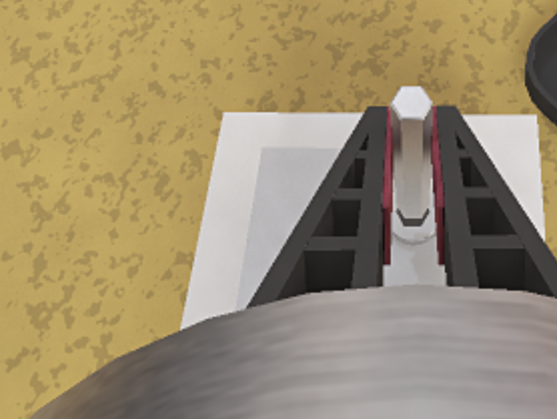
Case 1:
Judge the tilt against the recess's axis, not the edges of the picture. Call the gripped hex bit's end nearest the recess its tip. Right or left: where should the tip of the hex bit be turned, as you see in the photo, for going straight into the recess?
right

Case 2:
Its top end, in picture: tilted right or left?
right

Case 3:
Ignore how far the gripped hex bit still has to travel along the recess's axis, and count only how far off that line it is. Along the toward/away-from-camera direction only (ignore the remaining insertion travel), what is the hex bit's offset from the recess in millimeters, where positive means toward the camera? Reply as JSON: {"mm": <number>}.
{"mm": 1.9}

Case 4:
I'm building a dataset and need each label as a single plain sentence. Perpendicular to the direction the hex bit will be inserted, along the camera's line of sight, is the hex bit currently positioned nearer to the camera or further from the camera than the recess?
It is positioned nearer to the camera.

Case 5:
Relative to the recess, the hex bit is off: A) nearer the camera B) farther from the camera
A
